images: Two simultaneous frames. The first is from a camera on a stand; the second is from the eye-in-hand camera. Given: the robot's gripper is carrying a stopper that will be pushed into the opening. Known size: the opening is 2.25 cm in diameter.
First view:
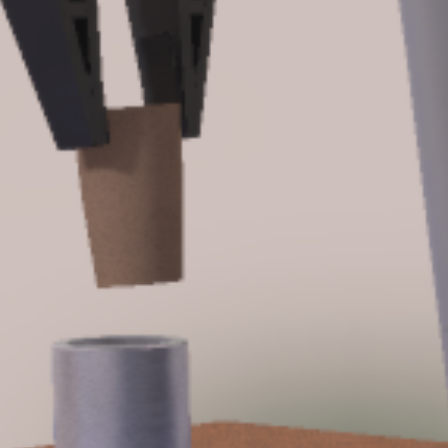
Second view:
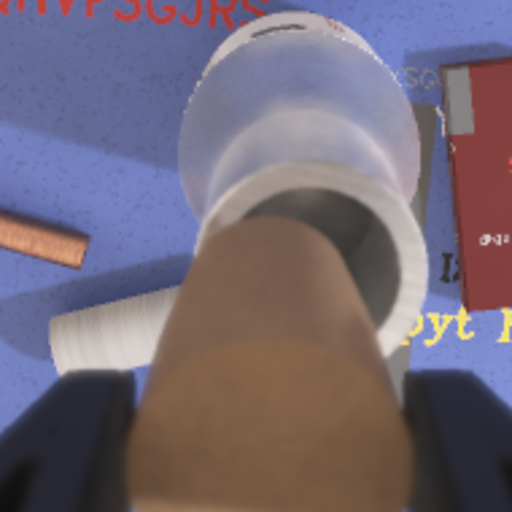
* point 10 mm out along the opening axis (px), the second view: (312, 301)
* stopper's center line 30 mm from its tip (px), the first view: (128, 143)
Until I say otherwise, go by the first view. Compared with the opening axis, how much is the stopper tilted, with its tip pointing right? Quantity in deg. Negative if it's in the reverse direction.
3
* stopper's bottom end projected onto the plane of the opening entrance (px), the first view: (141, 339)
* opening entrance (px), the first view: (119, 341)
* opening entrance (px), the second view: (310, 275)
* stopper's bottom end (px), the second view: (268, 293)
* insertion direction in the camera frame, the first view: [0.03, 1.00, 0.06]
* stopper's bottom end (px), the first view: (140, 283)
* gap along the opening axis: 12 mm
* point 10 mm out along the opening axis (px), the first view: (118, 294)
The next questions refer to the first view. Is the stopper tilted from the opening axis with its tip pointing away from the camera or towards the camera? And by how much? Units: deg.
towards, 2°
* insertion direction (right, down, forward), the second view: [0.01, -0.20, 0.98]
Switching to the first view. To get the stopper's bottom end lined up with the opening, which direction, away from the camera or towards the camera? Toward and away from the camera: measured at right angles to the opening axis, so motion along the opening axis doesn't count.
towards
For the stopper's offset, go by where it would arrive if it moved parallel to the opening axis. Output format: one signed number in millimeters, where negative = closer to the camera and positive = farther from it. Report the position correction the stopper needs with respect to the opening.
-3
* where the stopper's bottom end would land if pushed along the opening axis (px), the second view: (268, 262)
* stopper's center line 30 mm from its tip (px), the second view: (269, 425)
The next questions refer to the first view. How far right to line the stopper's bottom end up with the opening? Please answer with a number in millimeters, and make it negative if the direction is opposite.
-5
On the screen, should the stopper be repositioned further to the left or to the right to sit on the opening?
It should be repositioned further to the left.
